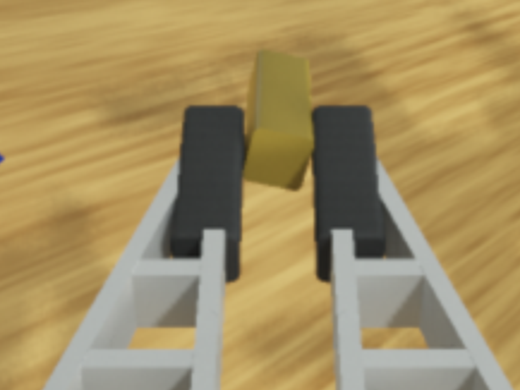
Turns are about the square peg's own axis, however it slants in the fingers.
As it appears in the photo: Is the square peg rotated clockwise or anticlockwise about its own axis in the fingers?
Clockwise
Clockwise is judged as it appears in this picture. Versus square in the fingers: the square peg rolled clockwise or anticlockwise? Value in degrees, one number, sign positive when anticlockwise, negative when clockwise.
-13.4
